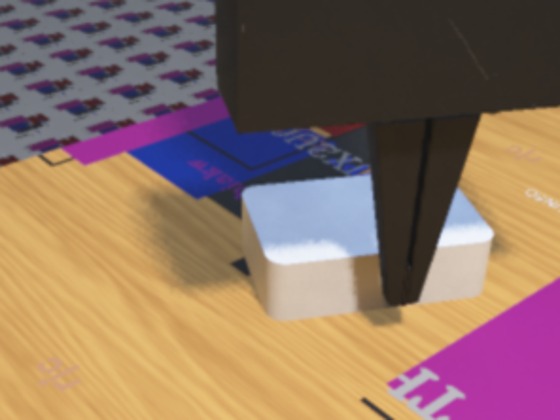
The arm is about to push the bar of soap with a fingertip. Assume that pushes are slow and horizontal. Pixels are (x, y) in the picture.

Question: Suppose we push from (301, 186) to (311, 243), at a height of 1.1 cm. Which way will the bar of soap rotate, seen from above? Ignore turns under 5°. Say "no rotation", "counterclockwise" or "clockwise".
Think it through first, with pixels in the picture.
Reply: In the picture, it goes mostly down.
The center of mass is at (361, 240). Projected to the push's height, it's at (360, 246).
The push's line passes left of the center of mass.
Pushing down, left of the center of mass, turns it counterclockwise.
Answer: counterclockwise
